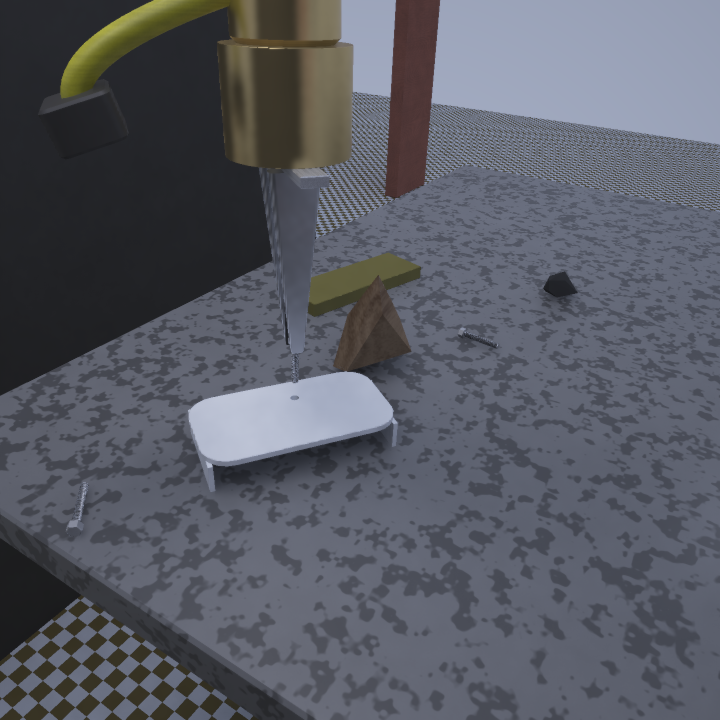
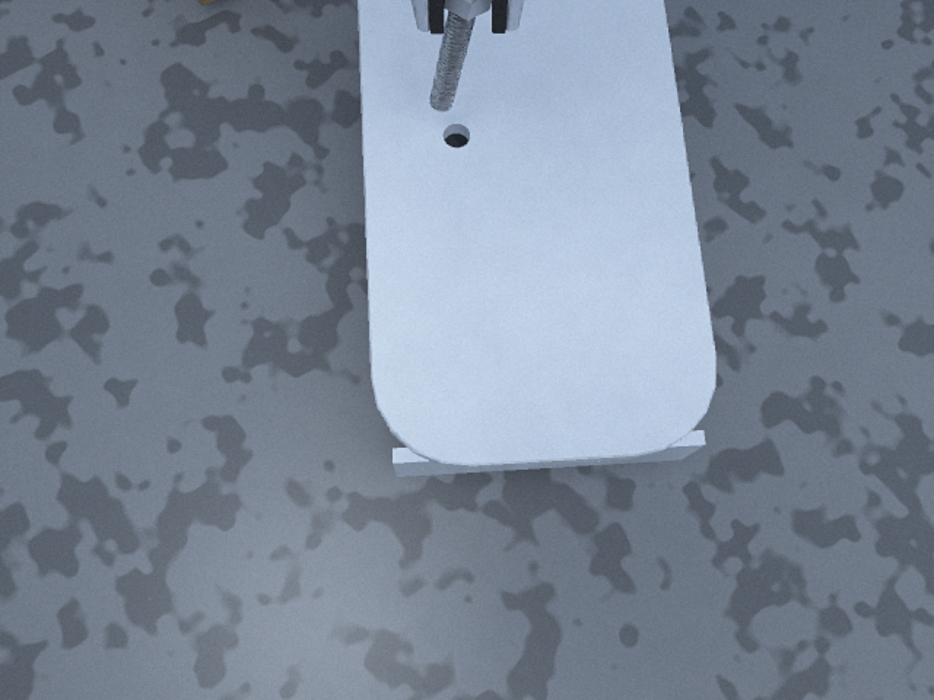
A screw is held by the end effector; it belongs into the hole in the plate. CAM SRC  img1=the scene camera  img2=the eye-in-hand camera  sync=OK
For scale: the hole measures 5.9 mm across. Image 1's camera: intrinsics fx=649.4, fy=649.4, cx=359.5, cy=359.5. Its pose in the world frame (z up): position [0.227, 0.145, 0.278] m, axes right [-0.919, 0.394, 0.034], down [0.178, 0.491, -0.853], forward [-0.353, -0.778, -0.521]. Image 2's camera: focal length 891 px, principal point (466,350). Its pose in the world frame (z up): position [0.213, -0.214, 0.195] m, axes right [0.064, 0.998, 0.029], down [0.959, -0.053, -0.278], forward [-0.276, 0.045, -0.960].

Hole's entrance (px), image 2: (456,135)
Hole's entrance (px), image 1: (294,397)
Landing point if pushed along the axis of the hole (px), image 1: (295,394)
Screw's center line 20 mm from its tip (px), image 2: (454,44)
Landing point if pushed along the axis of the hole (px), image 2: (441,130)
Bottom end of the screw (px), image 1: (294,381)
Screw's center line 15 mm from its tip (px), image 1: (295,364)
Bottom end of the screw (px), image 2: (441,102)
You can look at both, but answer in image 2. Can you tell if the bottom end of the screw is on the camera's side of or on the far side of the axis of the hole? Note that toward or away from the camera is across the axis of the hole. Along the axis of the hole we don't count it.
Far side
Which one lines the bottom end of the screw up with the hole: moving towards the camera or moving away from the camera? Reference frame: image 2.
Towards
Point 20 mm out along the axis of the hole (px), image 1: (294,373)
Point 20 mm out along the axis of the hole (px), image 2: (458,83)
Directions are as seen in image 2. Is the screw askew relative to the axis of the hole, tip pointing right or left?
Left
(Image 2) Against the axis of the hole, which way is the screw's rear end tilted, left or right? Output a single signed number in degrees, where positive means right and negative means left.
7
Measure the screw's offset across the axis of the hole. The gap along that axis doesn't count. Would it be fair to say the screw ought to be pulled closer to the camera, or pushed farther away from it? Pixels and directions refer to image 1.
pulled
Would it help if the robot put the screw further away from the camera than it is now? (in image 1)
No
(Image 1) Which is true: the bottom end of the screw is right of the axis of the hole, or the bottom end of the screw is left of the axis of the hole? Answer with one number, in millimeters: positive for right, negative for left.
0
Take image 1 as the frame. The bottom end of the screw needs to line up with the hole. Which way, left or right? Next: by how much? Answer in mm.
0 mm
